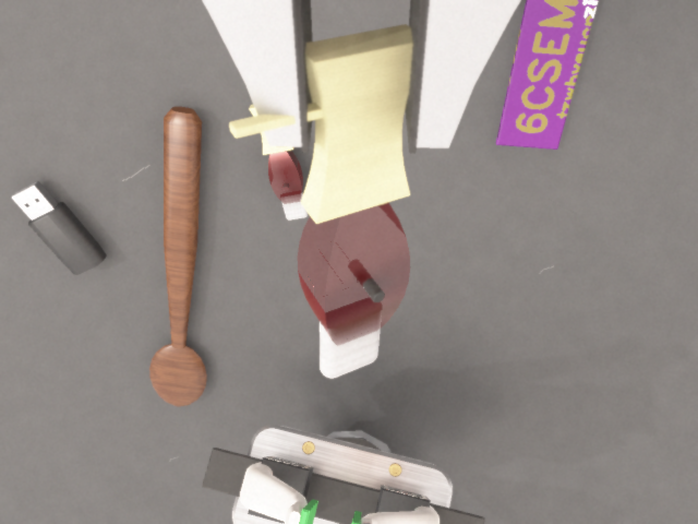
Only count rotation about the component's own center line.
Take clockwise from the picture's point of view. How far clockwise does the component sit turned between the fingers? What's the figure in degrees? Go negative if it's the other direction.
-29

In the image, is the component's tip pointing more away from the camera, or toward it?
Away

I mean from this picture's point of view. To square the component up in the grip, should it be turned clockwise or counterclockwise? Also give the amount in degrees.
29° clockwise

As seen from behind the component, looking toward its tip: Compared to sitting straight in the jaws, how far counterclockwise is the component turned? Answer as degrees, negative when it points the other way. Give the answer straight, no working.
29
